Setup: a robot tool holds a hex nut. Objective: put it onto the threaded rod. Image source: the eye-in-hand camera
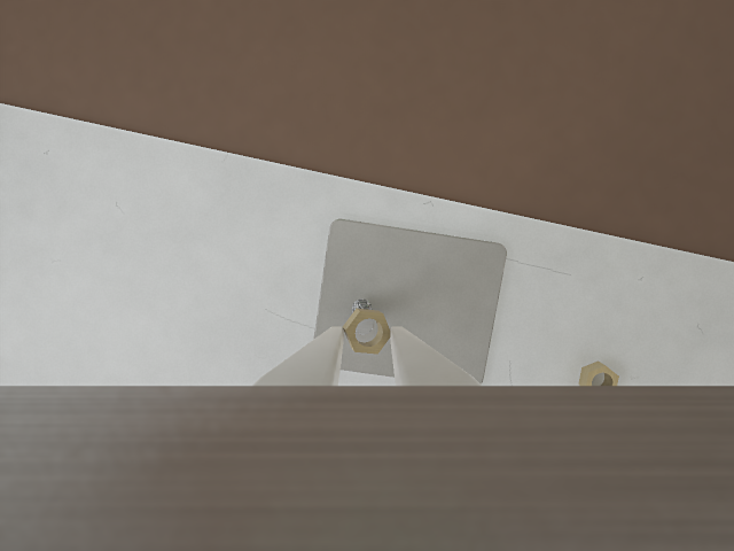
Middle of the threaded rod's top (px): (362, 323)
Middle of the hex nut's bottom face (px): (364, 329)
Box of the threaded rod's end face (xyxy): [351, 313, 374, 334]
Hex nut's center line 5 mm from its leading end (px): (367, 331)
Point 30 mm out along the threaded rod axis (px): (364, 347)
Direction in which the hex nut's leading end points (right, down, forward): [-0.20, -0.07, 0.98]
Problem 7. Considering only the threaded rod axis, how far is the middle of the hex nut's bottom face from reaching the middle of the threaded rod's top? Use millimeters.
Can't tell exactly from nearly end-on: roughly 0 to 19 mm. A side view would settle it.
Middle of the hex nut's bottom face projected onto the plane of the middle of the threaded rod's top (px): (364, 320)
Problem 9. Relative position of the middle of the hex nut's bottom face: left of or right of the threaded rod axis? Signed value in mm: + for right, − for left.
0.4
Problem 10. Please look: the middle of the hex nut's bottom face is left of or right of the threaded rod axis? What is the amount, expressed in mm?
0.4 mm right
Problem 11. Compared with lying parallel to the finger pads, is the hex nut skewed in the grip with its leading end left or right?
Left
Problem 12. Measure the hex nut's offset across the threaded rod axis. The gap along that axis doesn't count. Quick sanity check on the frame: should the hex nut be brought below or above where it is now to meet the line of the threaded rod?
Below
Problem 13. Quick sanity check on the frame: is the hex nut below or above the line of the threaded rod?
Above
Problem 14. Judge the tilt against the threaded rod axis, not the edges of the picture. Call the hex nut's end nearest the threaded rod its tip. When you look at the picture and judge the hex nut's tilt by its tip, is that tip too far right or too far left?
The tip is too far left.
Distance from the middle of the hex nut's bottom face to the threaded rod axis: 1.3 mm
